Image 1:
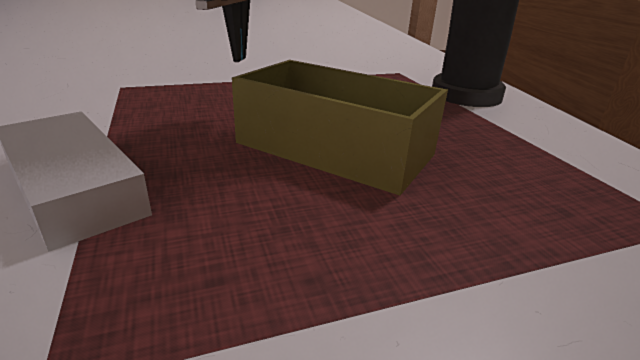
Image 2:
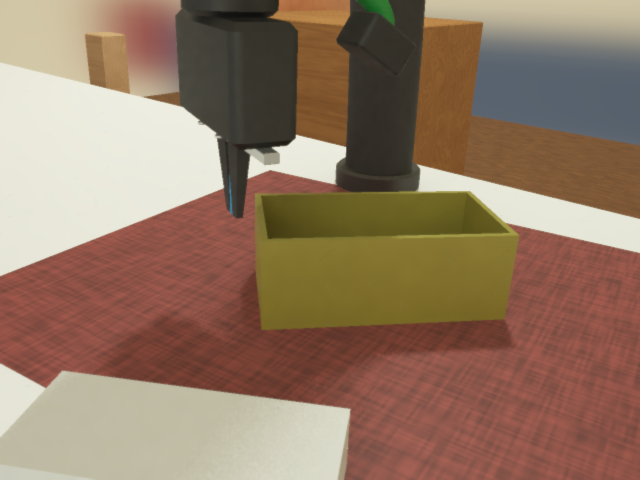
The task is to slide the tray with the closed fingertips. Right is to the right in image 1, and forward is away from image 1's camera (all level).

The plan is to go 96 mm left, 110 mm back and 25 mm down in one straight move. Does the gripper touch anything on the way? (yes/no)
no
